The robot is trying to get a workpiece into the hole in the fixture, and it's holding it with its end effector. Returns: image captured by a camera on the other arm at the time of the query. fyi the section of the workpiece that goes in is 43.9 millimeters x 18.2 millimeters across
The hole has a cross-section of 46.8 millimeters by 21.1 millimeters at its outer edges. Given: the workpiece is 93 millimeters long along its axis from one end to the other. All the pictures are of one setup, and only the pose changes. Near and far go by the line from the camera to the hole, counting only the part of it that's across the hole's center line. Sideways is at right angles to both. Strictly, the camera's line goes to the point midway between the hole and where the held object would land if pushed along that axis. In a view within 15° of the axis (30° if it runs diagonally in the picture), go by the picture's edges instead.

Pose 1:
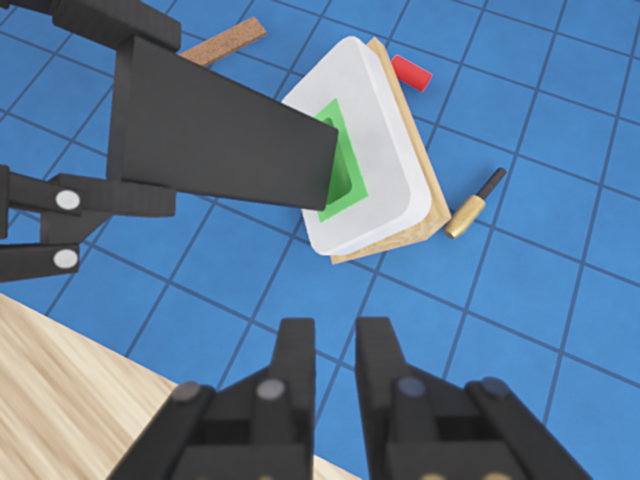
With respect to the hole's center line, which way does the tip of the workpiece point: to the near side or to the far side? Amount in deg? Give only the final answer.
0°
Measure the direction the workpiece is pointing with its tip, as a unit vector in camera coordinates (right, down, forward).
[0.66, 0.02, 0.75]

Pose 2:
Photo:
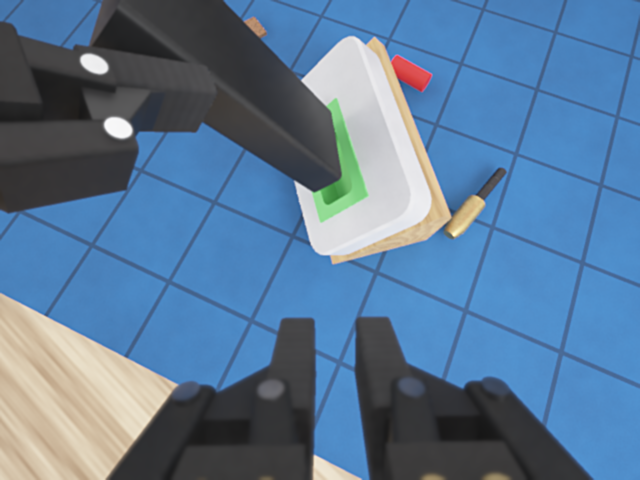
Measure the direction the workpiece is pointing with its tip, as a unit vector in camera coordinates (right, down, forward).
[0.59, 0.27, 0.76]

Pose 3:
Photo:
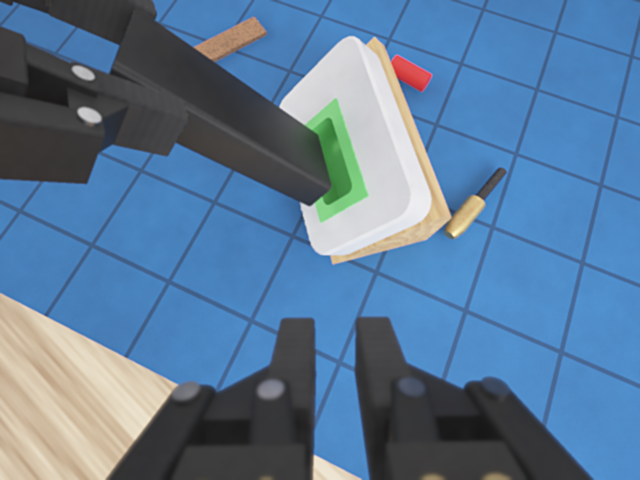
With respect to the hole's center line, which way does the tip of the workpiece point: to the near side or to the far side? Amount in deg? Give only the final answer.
11° to the near side
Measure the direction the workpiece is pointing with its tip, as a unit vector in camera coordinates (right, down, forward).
[0.70, 0.28, 0.65]

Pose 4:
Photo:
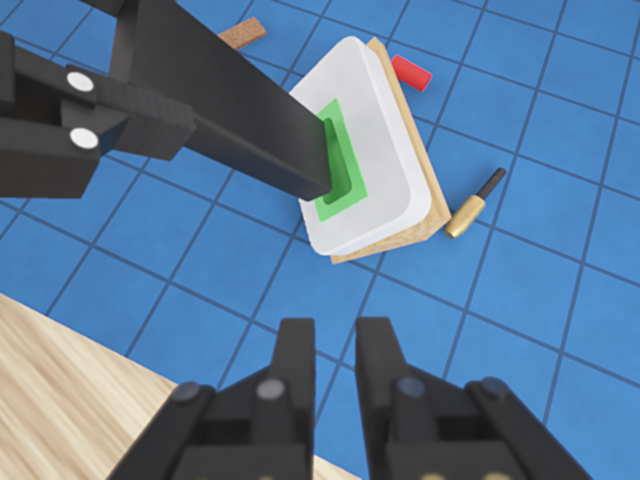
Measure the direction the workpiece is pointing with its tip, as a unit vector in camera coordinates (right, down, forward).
[0.60, 0.20, 0.78]

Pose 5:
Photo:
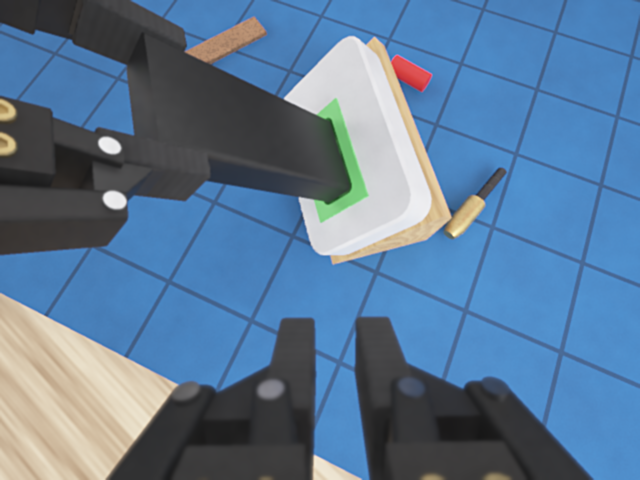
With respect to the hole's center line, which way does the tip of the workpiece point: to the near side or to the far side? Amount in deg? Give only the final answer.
0°
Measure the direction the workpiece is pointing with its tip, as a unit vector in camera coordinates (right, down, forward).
[0.66, 0.02, 0.75]

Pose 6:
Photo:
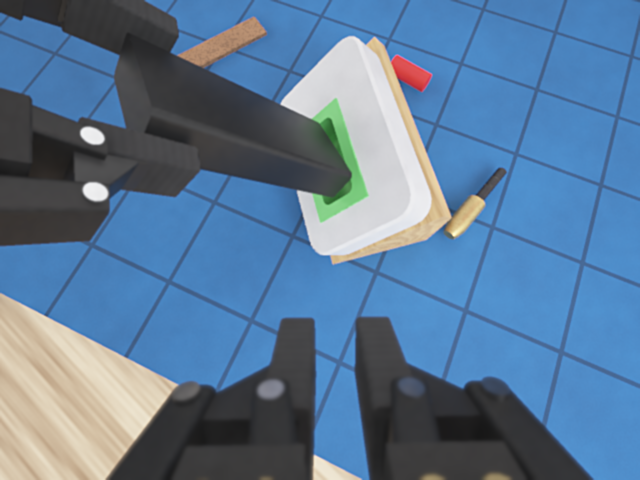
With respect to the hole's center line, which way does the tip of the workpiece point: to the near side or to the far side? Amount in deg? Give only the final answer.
1° to the near side
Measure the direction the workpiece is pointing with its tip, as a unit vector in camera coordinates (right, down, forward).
[0.66, 0.04, 0.75]

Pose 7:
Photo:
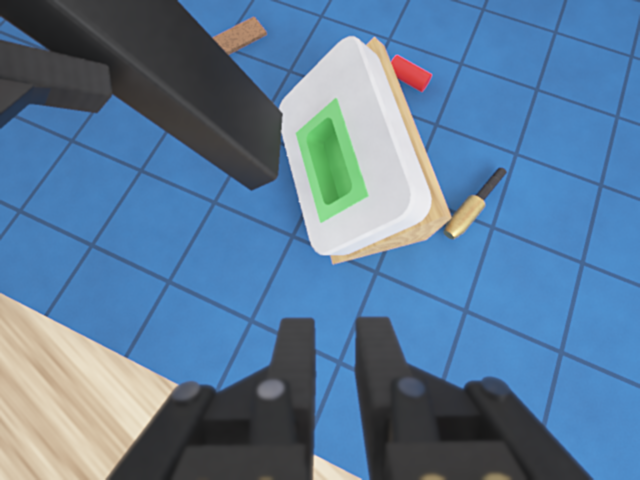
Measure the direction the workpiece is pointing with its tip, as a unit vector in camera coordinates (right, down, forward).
[0.54, 0.38, 0.75]

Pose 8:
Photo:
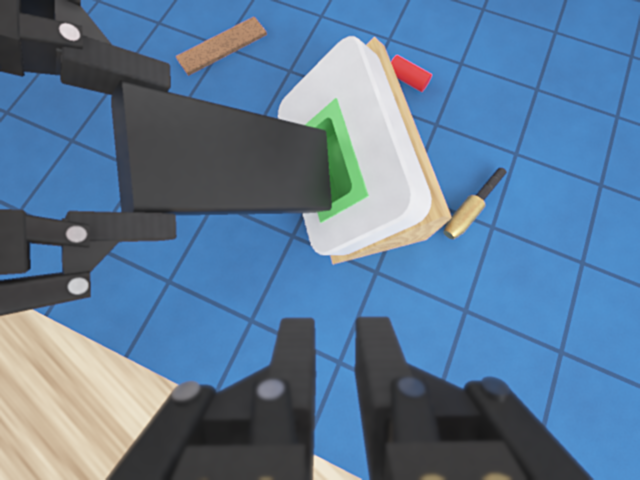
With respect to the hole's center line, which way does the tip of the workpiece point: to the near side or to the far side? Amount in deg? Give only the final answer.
2° to the near side
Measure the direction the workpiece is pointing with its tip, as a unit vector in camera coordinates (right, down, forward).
[0.71, -0.07, 0.70]
